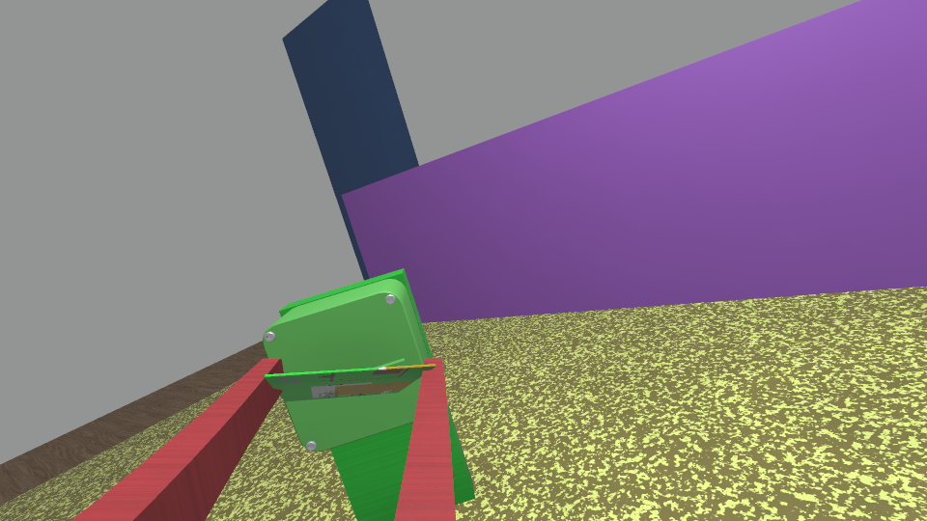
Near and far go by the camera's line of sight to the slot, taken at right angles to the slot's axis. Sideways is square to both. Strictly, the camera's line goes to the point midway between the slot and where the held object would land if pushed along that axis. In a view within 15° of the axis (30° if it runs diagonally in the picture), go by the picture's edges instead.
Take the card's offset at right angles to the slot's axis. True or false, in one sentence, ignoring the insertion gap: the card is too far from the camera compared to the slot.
True, it is too far from the camera.

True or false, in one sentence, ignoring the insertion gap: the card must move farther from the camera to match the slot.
False, it must not move farther from the camera.

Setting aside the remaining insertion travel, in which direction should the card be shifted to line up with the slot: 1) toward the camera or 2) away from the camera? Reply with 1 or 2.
1

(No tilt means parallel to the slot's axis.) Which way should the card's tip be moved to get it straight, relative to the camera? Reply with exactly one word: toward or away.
toward

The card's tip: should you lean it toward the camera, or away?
toward

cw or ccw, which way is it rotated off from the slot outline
cw

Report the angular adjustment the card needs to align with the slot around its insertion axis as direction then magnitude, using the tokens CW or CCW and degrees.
CCW 16
